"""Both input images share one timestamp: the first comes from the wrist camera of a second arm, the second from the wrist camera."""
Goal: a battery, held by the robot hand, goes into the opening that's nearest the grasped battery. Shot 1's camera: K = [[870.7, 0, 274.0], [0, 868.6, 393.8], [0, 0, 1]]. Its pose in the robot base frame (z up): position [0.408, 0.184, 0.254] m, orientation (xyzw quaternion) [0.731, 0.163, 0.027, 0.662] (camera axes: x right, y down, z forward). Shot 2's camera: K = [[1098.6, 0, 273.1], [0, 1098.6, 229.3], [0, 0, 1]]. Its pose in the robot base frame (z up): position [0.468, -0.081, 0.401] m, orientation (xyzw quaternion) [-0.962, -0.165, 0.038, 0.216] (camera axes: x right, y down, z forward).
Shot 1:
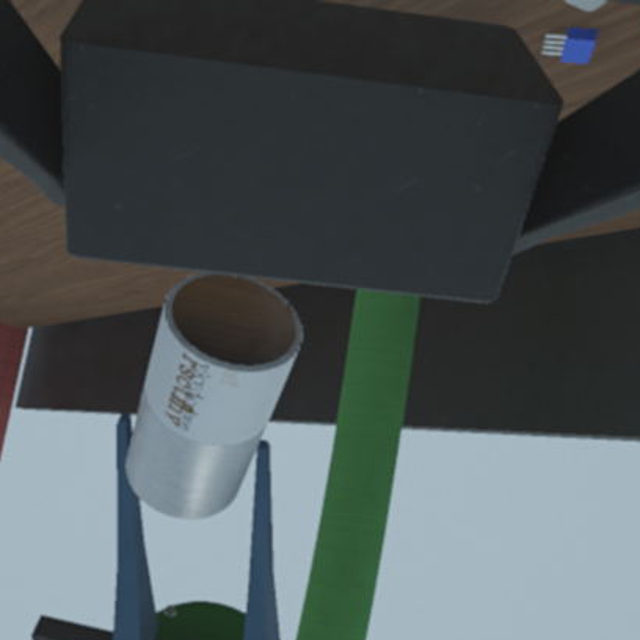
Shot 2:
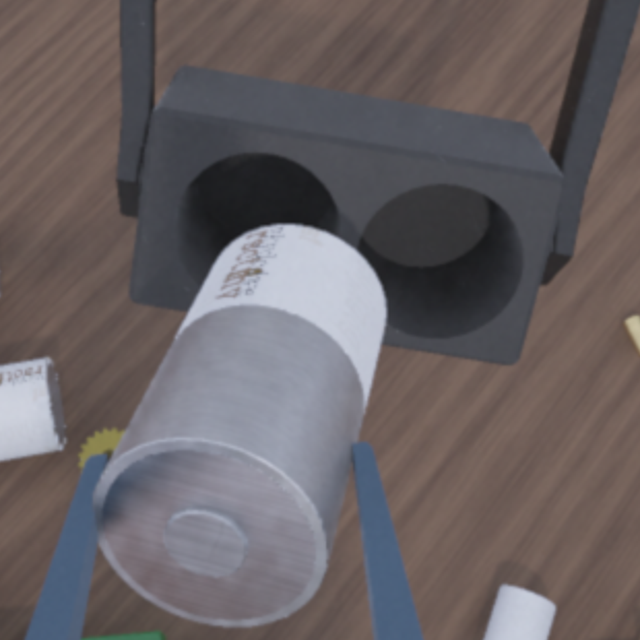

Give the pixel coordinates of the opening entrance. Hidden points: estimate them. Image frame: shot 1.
[203, 218]
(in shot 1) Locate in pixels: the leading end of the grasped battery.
[234, 318]
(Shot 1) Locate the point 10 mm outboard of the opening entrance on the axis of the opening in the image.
[199, 259]
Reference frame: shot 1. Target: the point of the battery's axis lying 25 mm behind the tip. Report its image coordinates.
[211, 388]
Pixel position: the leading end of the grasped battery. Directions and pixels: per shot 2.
[295, 304]
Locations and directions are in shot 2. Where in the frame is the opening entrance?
[257, 232]
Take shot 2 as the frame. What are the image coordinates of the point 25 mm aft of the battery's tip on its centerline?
[265, 383]
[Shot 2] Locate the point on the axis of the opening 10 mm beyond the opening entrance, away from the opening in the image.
[254, 251]
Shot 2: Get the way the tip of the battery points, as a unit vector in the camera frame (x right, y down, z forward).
[0.21, -0.46, 0.86]
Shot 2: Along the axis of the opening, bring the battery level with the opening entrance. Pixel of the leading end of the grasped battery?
[299, 251]
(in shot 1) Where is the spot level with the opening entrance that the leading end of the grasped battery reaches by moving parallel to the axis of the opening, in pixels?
[246, 217]
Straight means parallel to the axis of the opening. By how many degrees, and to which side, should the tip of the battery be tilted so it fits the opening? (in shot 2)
9° to the left
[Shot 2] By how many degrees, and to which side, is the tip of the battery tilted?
9° to the right
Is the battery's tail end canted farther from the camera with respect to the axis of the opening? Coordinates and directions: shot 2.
yes
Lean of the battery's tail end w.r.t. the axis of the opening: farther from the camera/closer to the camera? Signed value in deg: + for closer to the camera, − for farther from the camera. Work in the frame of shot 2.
-8
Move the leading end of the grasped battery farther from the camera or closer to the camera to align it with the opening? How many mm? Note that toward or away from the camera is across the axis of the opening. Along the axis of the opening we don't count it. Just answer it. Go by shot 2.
3.0 mm closer
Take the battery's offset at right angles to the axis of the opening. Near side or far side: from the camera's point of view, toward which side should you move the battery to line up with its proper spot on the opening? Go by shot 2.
Near side
